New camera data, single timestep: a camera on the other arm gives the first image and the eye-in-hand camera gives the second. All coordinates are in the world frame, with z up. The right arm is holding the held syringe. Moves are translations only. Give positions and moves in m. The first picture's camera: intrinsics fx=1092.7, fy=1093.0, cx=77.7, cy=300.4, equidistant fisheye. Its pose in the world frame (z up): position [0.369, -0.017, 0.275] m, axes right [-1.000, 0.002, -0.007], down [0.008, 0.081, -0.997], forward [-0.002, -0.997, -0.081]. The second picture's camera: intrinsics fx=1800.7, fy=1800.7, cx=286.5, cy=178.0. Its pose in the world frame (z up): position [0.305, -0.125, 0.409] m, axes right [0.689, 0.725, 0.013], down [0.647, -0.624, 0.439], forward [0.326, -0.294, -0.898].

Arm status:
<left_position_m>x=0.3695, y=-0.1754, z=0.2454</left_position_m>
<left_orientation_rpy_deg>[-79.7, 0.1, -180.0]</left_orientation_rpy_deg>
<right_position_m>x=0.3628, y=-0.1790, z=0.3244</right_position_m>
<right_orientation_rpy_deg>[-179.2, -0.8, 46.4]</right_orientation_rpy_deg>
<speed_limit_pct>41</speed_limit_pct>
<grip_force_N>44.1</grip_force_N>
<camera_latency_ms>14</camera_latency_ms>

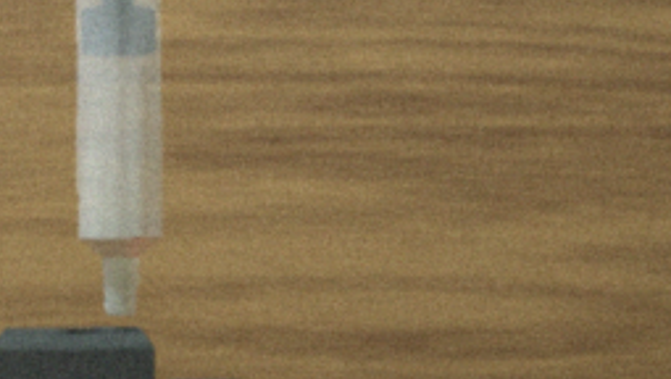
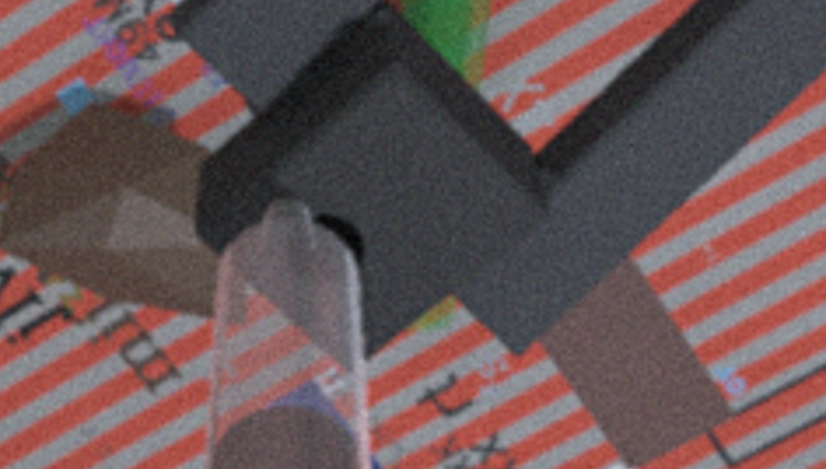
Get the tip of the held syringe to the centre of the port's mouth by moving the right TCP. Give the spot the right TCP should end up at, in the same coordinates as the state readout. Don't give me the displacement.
x=0.3686, y=-0.1795, z=0.3218
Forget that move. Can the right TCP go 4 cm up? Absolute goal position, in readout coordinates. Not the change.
x=0.3628, y=-0.1790, z=0.3644
